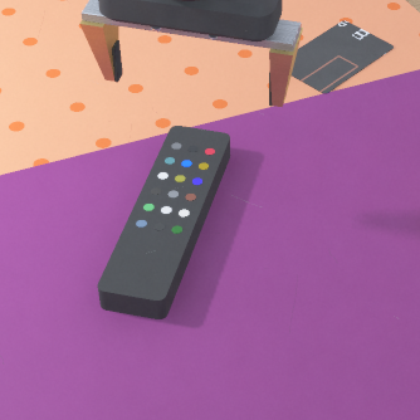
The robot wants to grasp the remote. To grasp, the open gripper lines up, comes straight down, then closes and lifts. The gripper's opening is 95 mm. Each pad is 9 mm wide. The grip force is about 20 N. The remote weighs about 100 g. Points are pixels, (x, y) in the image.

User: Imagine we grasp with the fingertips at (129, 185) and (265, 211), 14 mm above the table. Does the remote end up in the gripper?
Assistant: Yes.
